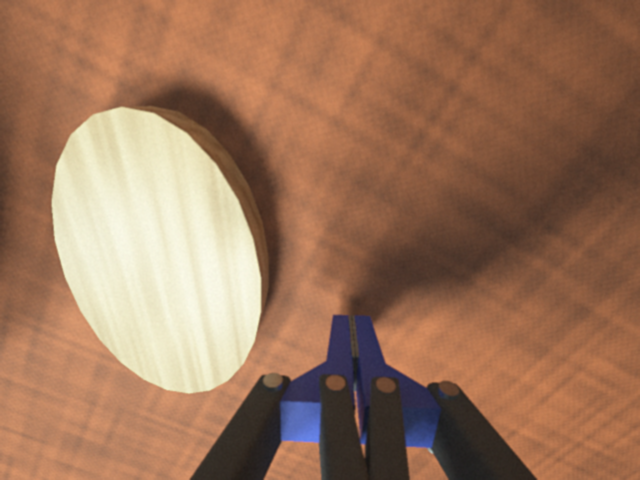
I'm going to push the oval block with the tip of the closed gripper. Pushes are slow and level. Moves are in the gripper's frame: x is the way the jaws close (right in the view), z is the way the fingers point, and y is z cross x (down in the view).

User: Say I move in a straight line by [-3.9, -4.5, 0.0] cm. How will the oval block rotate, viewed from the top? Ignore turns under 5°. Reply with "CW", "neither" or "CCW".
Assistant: CCW

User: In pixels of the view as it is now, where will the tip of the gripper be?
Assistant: [225, 199]

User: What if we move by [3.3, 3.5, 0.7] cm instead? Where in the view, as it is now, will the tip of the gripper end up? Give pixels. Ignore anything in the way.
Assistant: [426, 395]
